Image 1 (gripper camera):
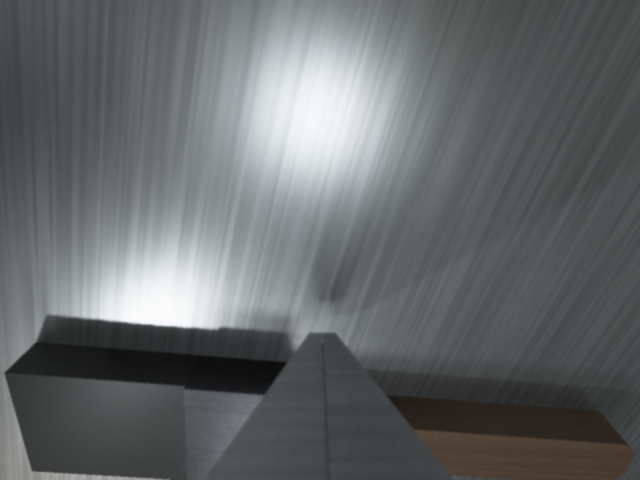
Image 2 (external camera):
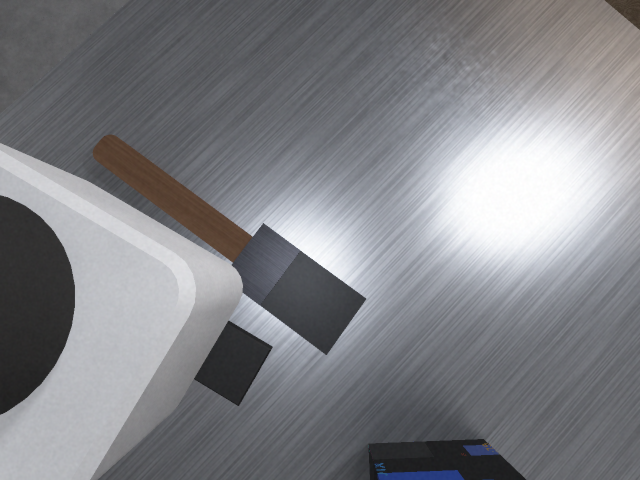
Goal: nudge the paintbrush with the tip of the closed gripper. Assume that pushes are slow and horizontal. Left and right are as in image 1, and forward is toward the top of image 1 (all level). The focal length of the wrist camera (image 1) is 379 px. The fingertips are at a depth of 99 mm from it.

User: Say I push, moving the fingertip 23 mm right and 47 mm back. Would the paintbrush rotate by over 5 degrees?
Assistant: Yes.

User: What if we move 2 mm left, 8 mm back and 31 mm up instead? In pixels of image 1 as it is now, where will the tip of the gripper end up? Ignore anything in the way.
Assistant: (313, 478)

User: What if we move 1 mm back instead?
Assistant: (321, 345)

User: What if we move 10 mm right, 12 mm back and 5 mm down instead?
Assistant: (356, 363)
